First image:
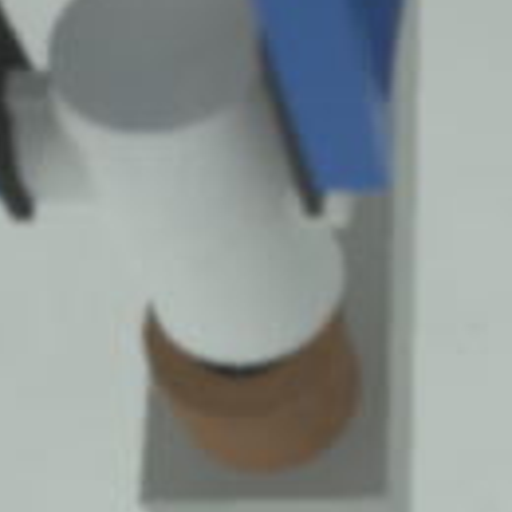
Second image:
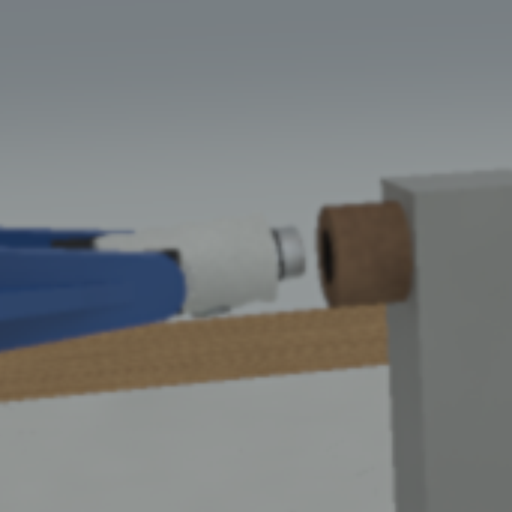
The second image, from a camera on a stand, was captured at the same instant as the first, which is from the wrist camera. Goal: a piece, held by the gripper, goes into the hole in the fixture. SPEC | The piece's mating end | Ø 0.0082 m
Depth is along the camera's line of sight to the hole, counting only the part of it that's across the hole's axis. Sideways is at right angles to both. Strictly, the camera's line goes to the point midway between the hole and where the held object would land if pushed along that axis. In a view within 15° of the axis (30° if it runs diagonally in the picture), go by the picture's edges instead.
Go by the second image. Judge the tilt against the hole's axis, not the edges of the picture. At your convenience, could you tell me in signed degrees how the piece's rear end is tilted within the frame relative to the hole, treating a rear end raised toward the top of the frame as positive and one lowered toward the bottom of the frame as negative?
-4°
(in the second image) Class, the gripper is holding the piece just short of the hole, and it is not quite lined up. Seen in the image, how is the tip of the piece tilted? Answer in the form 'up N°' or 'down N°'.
up 4°
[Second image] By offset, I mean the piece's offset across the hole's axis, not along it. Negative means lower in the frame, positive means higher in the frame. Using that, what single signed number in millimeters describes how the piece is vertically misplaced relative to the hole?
+1 mm
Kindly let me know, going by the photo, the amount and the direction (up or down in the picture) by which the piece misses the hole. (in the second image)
Up, 1 mm
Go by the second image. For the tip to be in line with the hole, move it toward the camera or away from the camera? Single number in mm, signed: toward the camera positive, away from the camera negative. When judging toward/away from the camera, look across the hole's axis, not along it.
2
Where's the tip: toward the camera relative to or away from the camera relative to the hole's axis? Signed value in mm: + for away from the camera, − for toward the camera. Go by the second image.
2
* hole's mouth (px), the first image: (242, 327)
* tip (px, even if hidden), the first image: (261, 314)
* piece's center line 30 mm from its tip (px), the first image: (163, 58)
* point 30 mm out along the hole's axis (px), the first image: (151, 115)
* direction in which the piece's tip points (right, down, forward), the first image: [0.03, 0.40, 0.92]
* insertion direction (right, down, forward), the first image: [0.01, 0.33, 0.94]
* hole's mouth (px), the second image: (327, 256)
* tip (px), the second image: (298, 251)
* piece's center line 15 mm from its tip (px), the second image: (205, 266)
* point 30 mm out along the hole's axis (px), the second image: (136, 271)
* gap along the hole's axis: 4 mm
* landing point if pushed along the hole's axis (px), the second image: (324, 249)
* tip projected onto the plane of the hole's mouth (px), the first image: (270, 337)
